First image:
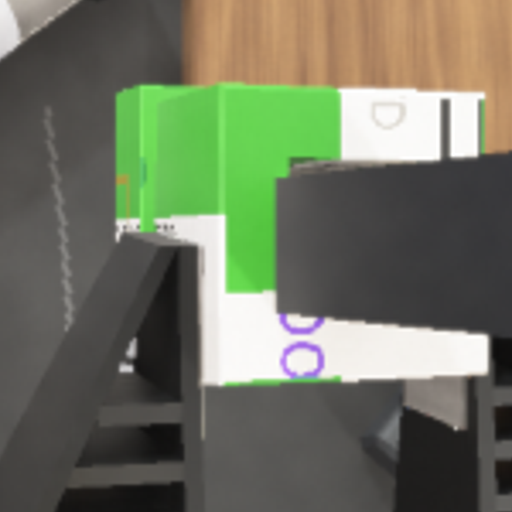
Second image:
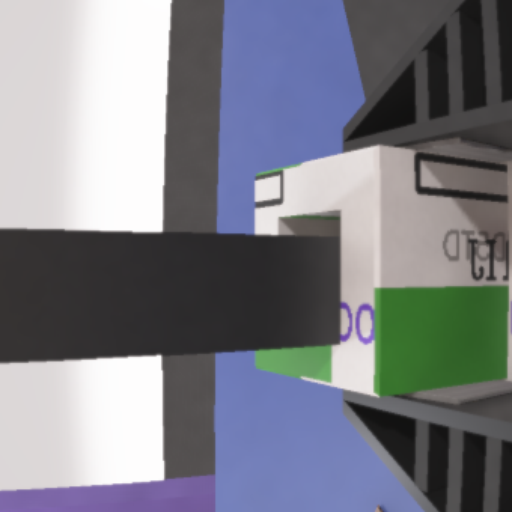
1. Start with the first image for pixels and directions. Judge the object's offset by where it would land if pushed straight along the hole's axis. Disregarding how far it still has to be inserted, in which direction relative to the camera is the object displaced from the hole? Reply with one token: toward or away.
toward

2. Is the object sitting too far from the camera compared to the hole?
No

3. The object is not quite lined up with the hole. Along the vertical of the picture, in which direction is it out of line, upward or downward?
Downward
